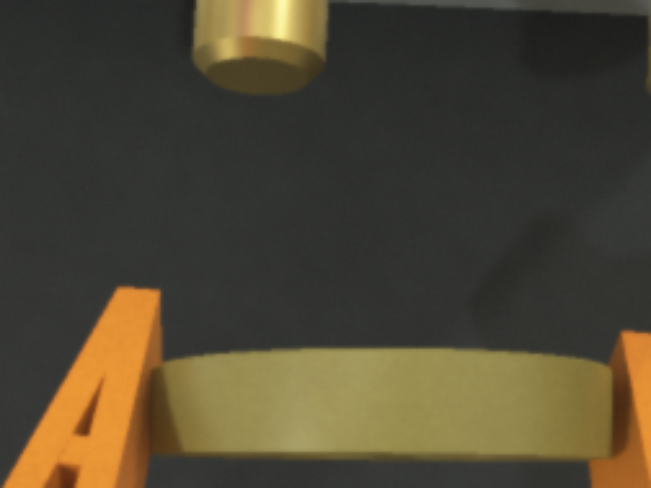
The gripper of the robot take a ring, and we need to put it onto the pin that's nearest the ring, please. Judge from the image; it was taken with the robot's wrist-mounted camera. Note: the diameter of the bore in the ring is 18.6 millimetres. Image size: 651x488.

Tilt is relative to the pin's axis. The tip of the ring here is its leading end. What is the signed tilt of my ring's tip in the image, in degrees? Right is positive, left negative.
-3°
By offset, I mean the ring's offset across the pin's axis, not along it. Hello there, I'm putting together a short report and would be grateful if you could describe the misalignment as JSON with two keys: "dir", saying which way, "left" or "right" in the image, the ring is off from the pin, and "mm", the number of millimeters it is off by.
{"dir": "right", "mm": 15.0}
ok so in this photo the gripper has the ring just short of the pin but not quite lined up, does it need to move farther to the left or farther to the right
farther to the left
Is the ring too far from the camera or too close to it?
Too close to the camera, by 4.2 mm.
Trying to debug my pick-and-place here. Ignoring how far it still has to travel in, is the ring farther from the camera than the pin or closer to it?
Closer
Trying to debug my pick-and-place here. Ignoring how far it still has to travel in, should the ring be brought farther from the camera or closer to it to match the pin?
Farther
